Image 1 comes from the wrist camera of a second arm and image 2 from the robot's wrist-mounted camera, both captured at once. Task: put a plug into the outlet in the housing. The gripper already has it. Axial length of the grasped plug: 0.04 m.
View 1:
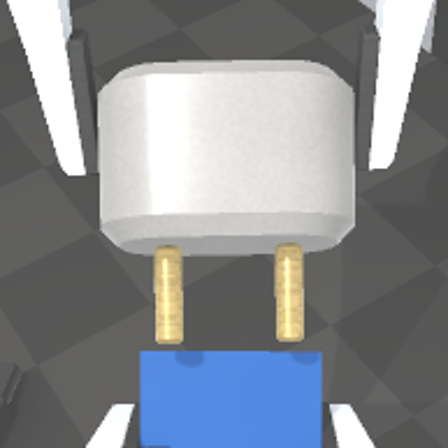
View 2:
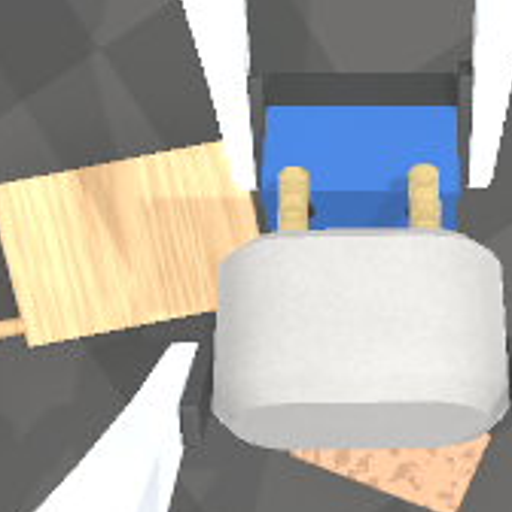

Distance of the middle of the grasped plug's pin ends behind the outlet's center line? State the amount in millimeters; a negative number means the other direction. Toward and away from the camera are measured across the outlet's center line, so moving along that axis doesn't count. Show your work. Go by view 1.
View 1: tip at (230, 342), outlet at (231, 352)
View 2: tip at (358, 171), outlet at (360, 211)
Let g be the gap along the axis, d the offset away from view 1's camera, and s the offset to the right in view 1
s ≈ -0.2 mm
In view 1 it looks 1.6 mm out along the axis: 1.0 g - 0.03 d = 1.6
In view 2 it looks -5.9 mm out along the axis: 0.84 g + 0.54 d + 0.03 s = -5.9
Solving: g = 1.2 mm, d = -12.8 mm
Final answer: -12.8
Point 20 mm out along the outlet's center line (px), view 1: (231, 235)
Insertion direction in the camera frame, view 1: [0.00, 1.00, 0.06]
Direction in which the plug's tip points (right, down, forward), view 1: [0.02, 1.00, 0.05]
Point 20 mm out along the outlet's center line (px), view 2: (358, 324)
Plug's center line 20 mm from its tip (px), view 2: (359, 291)
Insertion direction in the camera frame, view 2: [0.02, -0.91, 0.40]
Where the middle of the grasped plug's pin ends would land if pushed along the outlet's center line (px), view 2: (358, 164)
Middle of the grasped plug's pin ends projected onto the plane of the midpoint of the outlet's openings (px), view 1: (230, 350)
